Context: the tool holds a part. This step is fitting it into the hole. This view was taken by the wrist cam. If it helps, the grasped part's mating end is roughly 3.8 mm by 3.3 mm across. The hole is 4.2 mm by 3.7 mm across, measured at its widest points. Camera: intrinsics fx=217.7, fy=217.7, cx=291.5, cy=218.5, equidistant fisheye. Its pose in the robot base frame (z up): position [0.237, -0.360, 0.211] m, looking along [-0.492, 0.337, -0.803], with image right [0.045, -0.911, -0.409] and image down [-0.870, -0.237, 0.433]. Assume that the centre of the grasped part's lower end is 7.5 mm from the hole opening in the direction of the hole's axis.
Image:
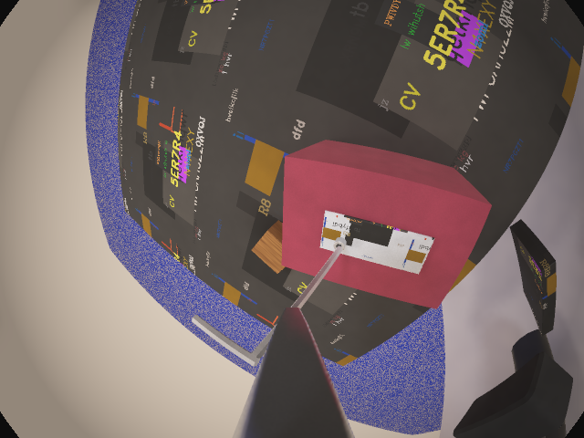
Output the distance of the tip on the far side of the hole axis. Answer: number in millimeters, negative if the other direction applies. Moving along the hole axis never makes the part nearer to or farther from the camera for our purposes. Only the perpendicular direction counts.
-4.4
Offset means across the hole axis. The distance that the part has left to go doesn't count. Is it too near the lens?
Yes
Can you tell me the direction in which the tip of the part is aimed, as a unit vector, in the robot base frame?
[-0.06, -0.11, -0.99]
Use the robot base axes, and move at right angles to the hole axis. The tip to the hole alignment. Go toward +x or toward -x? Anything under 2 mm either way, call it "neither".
-x
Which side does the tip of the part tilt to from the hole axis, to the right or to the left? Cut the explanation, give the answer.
right
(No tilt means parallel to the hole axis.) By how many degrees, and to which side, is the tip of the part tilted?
6.8° to the right
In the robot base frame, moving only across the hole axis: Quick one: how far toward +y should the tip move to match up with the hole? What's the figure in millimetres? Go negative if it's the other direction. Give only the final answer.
1.8
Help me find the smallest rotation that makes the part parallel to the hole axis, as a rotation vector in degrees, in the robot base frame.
[6, -3, 0]
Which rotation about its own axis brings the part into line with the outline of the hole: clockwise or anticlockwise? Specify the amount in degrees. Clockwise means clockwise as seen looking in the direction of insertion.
Hard to tell from this view: probably between 21.0° clockwise and 26.0° anticlockwise. I'd look again from closer, or from another side.
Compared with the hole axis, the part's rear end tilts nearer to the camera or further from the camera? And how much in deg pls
nearer, 2.1°
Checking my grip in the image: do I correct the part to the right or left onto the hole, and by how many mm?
Left, 1.1 mm
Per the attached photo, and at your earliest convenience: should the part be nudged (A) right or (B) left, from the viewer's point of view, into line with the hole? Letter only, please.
B
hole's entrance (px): (338, 246)
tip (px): (339, 248)
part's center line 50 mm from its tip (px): (298, 304)
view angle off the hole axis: 35.8°
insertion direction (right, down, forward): [0.41, -0.43, 0.80]
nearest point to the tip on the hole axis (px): (335, 253)
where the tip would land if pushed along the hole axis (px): (342, 241)
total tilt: 7.2°
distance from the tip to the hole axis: 4.5 mm
